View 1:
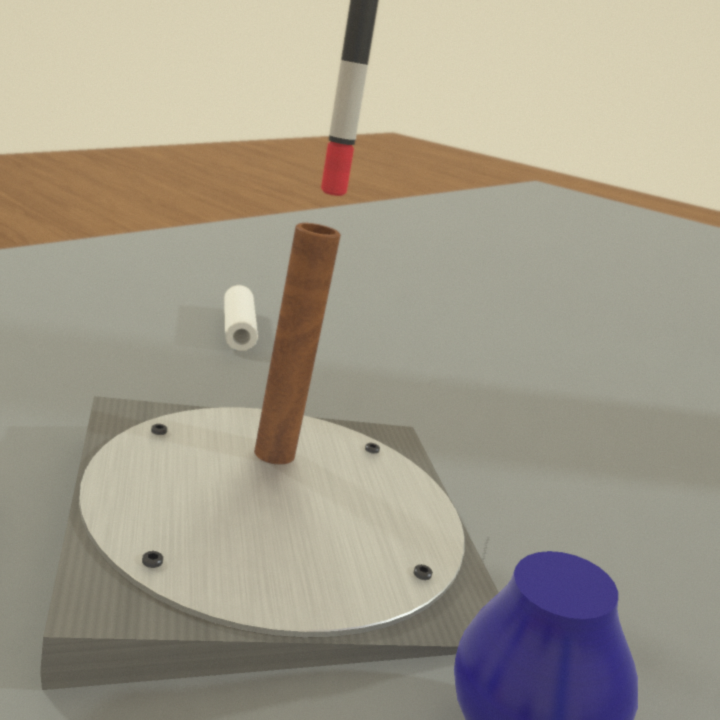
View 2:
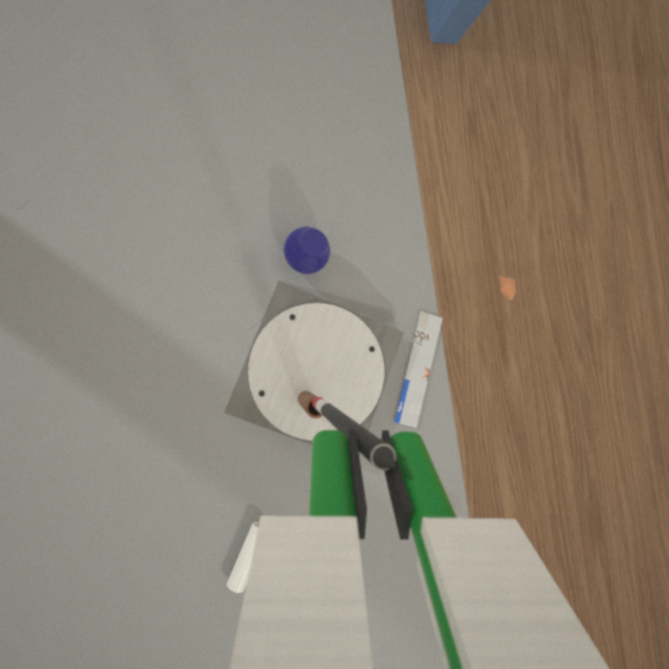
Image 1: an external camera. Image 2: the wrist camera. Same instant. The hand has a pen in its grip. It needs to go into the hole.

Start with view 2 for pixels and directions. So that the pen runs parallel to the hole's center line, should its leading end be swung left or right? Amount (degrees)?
1.2° right
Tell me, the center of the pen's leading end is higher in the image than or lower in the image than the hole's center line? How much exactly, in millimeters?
4.5 mm higher
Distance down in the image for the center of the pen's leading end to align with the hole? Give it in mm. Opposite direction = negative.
4.5
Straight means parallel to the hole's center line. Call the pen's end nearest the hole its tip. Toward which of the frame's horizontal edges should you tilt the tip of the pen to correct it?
Toward the bottom edge
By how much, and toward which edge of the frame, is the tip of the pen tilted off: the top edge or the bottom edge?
1.9° toward the top edge
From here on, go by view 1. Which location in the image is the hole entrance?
(318, 229)
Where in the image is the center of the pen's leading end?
(333, 193)
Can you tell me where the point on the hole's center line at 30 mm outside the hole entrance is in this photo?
(338, 128)
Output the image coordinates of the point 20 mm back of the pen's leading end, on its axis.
(344, 123)
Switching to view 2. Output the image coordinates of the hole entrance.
(316, 407)
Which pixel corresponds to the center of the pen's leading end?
(318, 402)
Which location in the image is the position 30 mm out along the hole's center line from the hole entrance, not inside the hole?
(321, 412)
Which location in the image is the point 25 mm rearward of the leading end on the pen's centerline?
(324, 407)
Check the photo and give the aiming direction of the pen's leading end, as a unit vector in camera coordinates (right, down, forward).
[-0.17, 0.05, 0.98]
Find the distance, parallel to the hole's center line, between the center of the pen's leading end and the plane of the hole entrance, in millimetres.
12.1 mm
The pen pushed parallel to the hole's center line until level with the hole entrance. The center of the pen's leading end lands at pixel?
(316, 400)
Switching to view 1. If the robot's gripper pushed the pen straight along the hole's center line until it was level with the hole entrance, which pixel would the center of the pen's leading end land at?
(325, 233)
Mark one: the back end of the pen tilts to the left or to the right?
left
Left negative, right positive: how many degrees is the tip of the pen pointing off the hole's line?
2.1°
